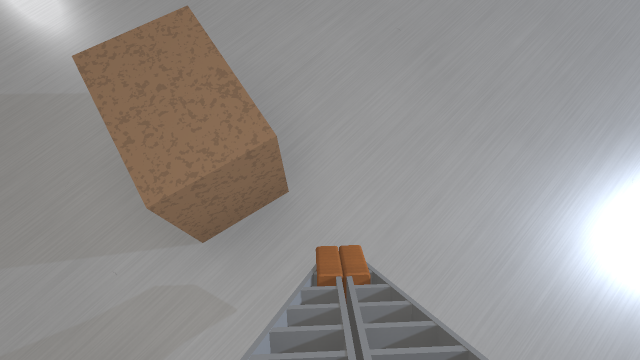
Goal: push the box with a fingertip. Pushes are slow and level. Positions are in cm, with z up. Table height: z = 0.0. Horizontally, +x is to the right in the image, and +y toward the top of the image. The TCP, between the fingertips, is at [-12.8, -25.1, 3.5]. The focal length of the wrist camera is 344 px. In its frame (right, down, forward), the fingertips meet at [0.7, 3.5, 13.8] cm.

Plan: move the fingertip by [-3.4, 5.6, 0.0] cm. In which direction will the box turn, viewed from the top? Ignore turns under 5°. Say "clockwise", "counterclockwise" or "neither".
counterclockwise

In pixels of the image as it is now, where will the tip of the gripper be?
[263, 141]

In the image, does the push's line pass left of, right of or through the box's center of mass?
Right of it

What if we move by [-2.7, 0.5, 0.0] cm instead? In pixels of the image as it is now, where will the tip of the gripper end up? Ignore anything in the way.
[270, 253]
